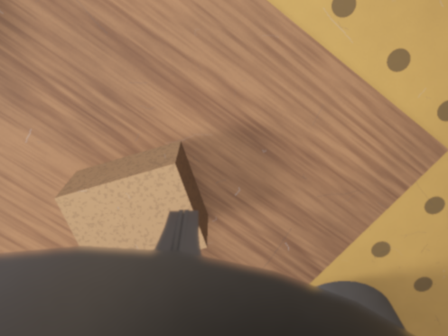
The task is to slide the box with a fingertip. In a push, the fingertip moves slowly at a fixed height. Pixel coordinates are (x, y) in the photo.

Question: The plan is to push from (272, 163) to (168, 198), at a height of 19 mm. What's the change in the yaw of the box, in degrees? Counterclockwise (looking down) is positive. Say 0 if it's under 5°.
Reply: 0
